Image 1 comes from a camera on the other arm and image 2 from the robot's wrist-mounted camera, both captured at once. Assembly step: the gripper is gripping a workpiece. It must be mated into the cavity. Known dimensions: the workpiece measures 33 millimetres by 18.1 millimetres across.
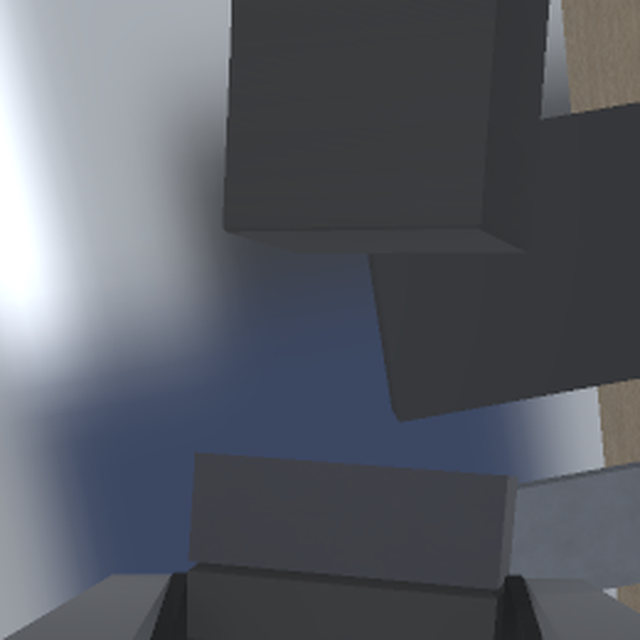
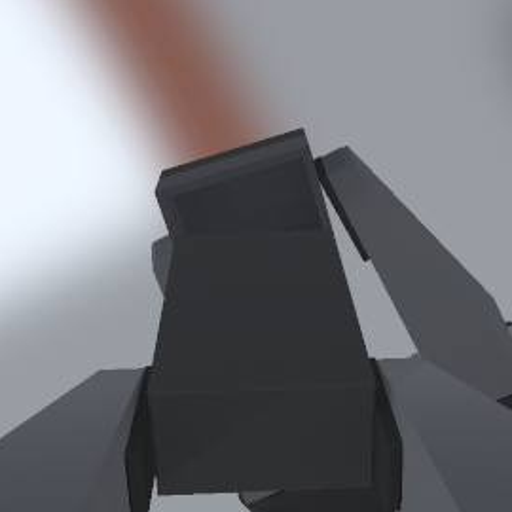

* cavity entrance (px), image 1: (365, 465)
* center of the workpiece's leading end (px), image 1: (377, 242)
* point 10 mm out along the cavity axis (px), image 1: (370, 386)
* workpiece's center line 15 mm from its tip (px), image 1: (385, 113)
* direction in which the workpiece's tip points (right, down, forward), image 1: [-0.06, 0.99, 0.14]
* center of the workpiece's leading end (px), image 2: (255, 272)
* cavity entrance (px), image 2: (245, 215)
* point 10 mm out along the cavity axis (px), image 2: (245, 226)
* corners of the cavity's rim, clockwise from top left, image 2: (165, 198), (302, 156), (324, 231), (191, 270)
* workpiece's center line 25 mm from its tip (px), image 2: (258, 320)
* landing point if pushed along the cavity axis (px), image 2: (254, 235)
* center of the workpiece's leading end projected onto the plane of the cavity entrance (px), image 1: (360, 464)
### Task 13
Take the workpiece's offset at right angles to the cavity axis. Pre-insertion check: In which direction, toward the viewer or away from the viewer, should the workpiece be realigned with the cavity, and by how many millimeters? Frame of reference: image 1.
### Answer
Away from the viewer, 5 mm
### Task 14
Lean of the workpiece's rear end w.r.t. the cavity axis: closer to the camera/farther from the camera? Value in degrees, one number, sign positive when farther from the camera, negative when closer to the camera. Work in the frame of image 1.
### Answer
-3
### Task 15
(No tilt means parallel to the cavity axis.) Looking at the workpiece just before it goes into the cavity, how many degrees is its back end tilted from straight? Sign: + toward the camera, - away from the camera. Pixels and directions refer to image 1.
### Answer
+3°
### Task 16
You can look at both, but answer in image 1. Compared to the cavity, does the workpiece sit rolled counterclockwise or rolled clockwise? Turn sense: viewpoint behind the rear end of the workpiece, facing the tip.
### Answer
clockwise
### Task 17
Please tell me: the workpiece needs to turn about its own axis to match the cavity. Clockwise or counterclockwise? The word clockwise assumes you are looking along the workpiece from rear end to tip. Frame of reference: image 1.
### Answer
counterclockwise
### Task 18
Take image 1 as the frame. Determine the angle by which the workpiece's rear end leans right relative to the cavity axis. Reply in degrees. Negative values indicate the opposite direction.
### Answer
-1
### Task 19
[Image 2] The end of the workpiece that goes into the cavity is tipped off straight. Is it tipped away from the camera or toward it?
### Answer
toward
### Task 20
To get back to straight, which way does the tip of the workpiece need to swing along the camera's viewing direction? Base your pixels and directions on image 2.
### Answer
Away from the camera
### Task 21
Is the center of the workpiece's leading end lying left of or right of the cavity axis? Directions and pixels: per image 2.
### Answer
right
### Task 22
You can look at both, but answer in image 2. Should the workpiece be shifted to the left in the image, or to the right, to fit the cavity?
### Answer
It should be shifted to the left.
